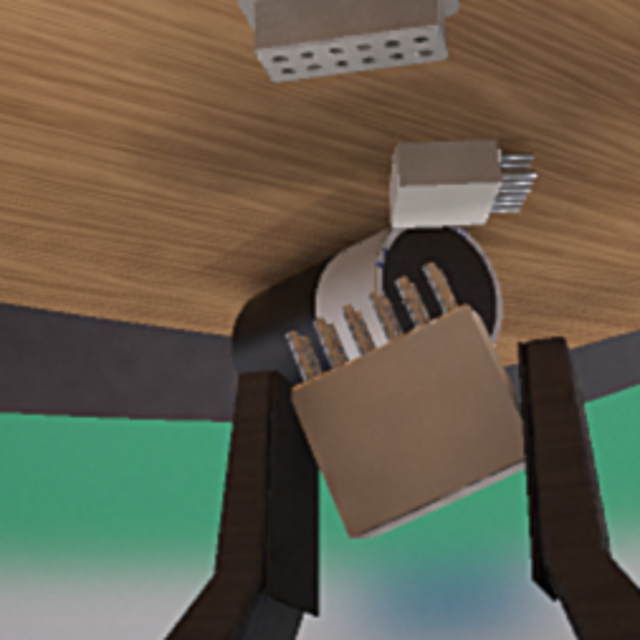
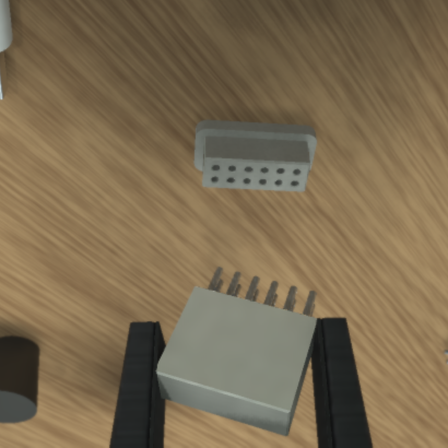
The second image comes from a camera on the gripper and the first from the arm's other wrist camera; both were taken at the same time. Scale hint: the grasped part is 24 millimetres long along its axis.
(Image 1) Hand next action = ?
Tilt the grasped part's back end 19° left and 4° to the far side, pivoting on its leading end. Turn it 6° clockwise, as seen from its back end. Move the grasped part 1.8 mm to the near side. Then slide it straight in.
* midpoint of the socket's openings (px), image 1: [352, 56]
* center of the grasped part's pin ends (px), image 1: [364, 303]
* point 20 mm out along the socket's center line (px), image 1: [360, 210]
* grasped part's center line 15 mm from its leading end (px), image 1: [416, 422]
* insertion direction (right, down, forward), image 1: [-0.07, -0.92, 0.39]
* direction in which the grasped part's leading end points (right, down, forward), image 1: [-0.40, -0.83, 0.40]
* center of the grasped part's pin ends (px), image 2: [265, 287]
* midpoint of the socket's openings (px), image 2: [255, 176]
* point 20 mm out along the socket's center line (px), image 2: [259, 247]
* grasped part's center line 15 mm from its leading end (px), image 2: [239, 355]
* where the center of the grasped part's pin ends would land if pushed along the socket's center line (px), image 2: [259, 170]
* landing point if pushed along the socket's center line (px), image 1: [351, 63]

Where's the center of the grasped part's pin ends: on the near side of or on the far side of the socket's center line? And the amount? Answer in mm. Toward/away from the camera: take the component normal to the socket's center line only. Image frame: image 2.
1.6 mm to the near side

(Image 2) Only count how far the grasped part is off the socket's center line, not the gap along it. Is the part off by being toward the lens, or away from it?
Toward the lens, 1.6 mm.
